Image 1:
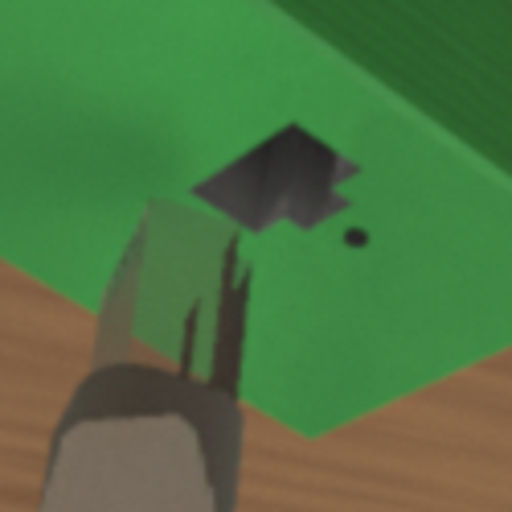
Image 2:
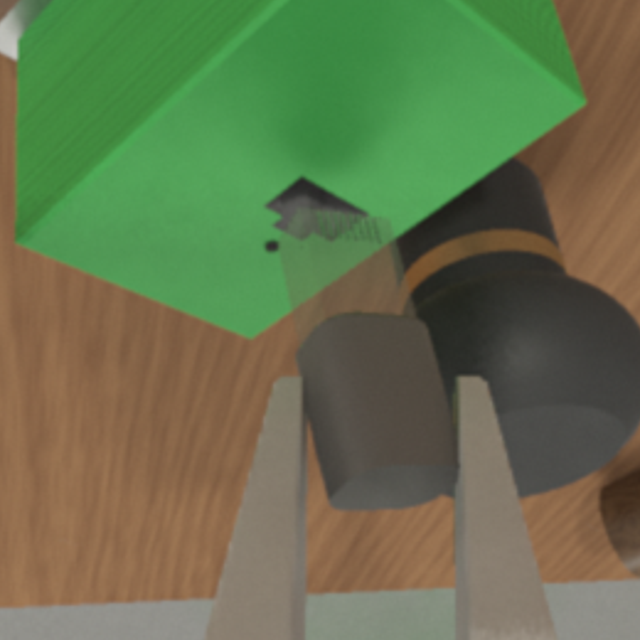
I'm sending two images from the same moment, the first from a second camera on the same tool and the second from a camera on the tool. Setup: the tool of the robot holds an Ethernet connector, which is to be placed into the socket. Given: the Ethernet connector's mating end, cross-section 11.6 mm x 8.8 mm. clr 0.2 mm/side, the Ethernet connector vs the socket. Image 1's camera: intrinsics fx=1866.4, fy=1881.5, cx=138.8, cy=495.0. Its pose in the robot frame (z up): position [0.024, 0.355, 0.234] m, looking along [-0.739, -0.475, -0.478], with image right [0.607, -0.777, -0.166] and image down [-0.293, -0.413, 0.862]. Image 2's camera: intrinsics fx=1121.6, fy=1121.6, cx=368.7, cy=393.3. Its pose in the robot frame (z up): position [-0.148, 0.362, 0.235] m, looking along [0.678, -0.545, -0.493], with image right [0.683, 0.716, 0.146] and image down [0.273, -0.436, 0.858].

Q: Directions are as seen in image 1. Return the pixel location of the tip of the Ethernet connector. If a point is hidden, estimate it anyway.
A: (169,256)
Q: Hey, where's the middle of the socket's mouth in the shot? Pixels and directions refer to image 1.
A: (273,180)
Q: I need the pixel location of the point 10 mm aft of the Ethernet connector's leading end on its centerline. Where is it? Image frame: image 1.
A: (154,367)
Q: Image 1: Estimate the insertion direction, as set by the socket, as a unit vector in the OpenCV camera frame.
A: [0.17, -0.86, 0.48]
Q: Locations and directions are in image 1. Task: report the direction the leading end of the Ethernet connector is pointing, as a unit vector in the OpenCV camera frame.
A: [0.11, -0.83, 0.55]
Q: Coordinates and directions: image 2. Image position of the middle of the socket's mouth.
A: (317,210)
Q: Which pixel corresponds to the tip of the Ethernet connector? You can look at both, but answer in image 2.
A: (333,228)
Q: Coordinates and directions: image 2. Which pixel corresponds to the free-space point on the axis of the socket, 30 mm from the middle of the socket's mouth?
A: (350,420)
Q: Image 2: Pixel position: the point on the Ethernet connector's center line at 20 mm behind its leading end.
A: (369,379)
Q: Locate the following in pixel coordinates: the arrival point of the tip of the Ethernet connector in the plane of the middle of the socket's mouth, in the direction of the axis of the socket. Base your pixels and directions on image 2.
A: (324,174)
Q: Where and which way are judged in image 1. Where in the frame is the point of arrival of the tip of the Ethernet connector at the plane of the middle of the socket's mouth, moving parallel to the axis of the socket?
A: (187,168)
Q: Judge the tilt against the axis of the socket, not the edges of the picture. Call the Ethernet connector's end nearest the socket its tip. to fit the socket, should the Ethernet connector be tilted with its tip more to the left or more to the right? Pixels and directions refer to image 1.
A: right
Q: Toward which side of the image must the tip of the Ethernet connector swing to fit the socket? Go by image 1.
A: Right
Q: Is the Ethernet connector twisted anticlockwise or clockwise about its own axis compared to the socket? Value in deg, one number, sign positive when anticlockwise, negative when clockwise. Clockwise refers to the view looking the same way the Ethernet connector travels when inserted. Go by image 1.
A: 20
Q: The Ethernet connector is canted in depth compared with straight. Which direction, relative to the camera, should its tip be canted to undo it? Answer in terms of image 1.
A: Toward the camera
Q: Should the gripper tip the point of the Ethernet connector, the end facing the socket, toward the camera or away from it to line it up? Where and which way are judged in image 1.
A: Toward the camera
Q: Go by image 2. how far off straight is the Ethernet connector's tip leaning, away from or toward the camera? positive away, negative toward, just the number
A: -4°
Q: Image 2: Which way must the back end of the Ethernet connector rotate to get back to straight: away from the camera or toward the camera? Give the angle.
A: Toward the camera, 4°
